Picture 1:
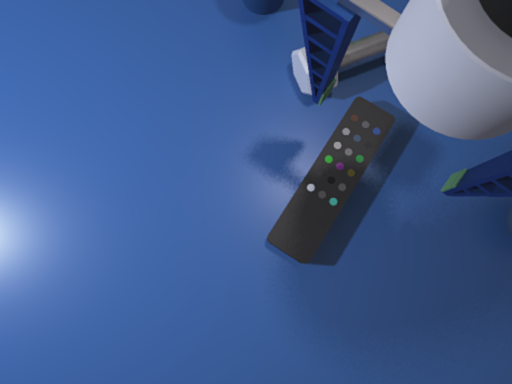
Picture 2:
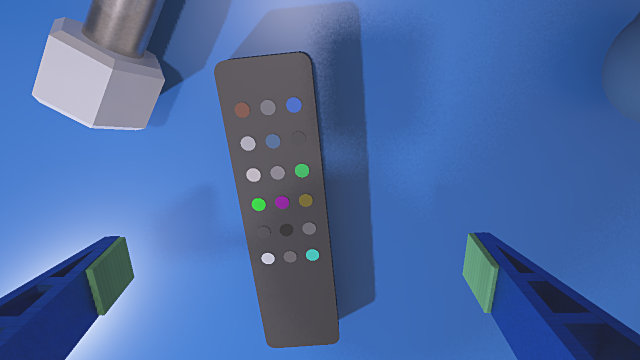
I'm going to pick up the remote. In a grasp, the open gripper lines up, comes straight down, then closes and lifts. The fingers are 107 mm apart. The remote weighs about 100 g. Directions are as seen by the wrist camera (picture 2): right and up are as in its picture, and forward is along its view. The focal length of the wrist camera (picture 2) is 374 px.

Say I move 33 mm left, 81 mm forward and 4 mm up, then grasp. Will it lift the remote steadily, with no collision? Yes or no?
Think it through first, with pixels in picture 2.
Open fingertips: (146, 219) and (345, 216)
Their height above the table: 11 mm
Way in: clear.
The fingers overlap it by 7 mm from their tips.
Width at the pads: 42 mm
Once gripped, the pads press on it head-on.
Weight: about 100 g
Center of mass: (286, 215), 1 mm horizontally from the middle of where it's gripped
The pads can hold that.
Answer: Yes

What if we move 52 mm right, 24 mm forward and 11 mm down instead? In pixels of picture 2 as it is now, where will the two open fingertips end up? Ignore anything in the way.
(297, 272) and (576, 269)

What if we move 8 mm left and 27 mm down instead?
(104, 341) and (438, 339)

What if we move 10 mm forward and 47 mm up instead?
(145, 117) and (453, 112)

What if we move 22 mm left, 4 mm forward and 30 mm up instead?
(71, 164) and (393, 159)

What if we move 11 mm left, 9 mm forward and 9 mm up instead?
(112, 224) and (422, 221)

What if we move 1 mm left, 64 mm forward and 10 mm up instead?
(193, 209) and (411, 206)

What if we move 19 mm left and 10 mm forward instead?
(90, 250) and (396, 247)
